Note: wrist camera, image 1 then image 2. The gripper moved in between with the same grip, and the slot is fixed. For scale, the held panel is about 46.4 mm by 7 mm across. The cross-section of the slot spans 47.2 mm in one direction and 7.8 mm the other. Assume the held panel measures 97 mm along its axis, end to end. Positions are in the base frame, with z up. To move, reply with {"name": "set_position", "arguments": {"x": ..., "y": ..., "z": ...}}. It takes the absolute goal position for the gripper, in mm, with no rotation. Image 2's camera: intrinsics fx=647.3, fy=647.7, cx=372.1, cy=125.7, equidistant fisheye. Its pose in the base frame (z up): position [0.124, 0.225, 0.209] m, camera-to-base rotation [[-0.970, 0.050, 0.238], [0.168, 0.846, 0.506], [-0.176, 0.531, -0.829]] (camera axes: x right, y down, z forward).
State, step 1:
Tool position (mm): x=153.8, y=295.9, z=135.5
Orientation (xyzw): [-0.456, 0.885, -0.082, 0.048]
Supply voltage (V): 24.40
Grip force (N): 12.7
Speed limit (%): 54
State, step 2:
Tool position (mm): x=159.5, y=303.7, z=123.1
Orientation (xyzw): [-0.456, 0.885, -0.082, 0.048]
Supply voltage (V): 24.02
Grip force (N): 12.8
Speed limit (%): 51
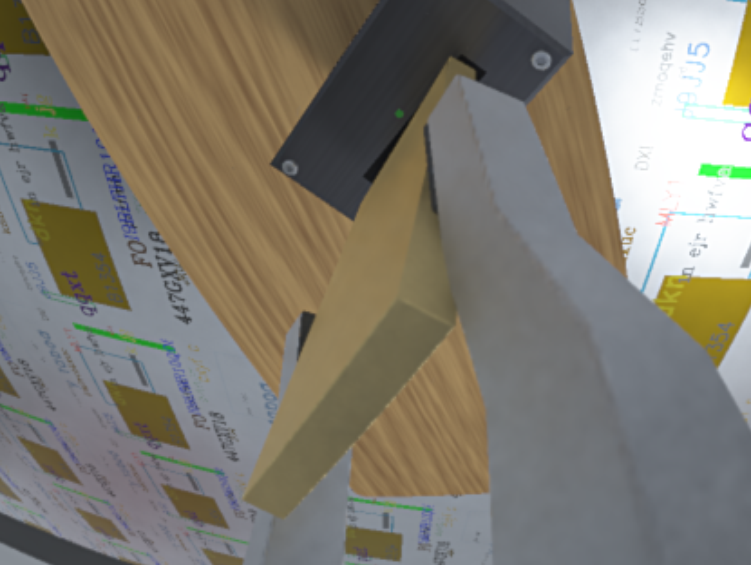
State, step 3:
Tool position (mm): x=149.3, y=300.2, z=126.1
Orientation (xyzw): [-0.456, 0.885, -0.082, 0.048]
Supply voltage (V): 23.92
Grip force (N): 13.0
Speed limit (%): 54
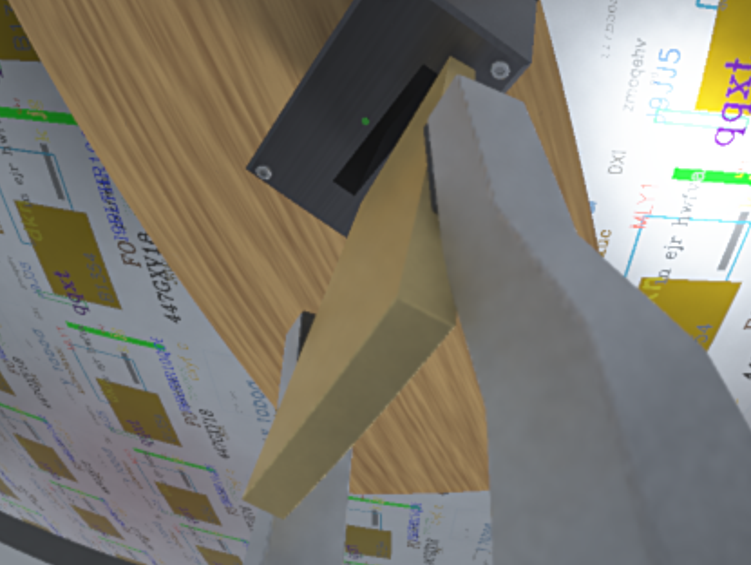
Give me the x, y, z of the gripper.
x=149.3, y=300.2, z=126.1
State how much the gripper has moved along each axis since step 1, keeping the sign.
x=-4.5, y=4.3, z=-9.4
